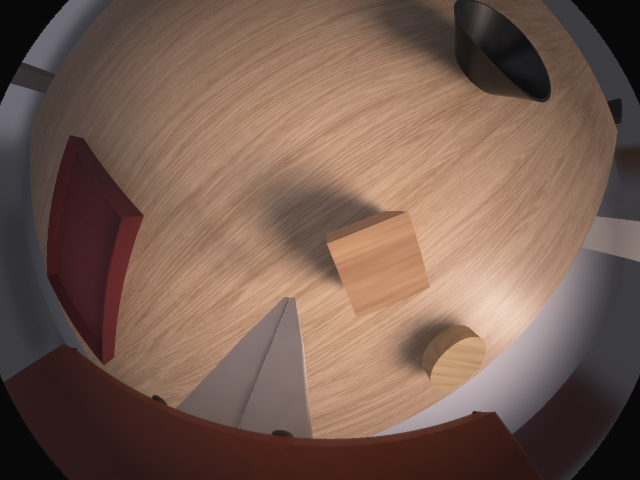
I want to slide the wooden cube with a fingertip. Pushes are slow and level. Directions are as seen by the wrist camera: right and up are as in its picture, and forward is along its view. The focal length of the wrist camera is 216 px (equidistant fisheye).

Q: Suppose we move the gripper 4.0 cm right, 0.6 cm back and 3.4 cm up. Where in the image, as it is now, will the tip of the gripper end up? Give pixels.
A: (343, 256)

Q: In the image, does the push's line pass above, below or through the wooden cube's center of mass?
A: Above it

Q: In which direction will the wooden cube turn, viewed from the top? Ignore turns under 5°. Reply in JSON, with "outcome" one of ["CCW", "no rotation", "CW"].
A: {"outcome": "CW"}
